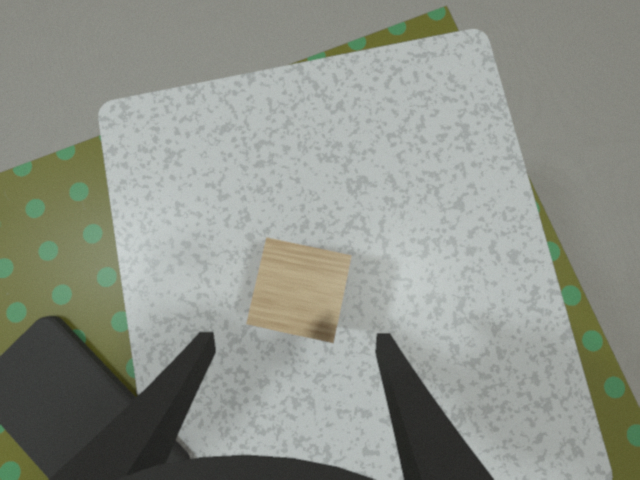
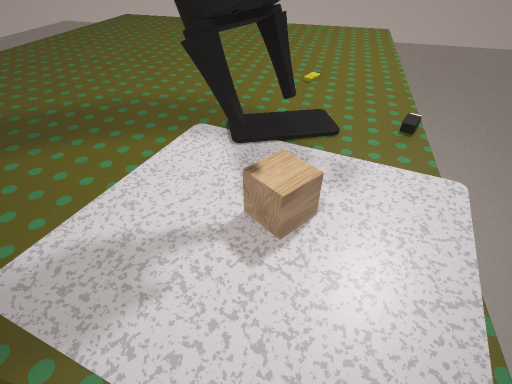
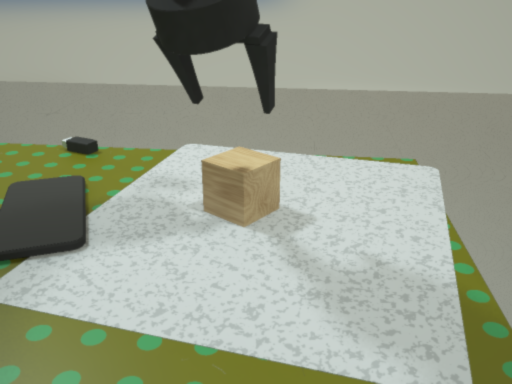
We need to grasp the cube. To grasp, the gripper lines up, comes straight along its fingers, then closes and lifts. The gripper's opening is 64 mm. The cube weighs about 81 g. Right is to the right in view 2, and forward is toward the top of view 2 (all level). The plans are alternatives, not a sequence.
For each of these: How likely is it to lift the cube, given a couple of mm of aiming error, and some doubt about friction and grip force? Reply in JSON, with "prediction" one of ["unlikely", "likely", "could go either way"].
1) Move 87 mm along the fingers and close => {"prediction": "likely"}
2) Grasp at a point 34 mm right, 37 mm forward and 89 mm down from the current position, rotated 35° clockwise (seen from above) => {"prediction": "unlikely"}
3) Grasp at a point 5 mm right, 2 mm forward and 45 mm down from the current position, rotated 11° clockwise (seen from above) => {"prediction": "unlikely"}
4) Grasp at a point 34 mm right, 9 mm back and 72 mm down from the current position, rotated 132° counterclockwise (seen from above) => {"prediction": "unlikely"}
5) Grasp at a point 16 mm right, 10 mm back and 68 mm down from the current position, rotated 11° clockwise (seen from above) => {"prediction": "likely"}
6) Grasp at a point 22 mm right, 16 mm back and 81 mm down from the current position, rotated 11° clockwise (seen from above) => {"prediction": "likely"}
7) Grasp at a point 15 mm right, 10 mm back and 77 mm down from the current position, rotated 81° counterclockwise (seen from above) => {"prediction": "likely"}
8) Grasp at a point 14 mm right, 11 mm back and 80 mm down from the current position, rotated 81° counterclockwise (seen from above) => {"prediction": "likely"}
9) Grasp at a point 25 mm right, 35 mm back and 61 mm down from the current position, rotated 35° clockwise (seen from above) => {"prediction": "unlikely"}
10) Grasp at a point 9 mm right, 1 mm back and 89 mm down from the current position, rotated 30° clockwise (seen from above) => {"prediction": "likely"}
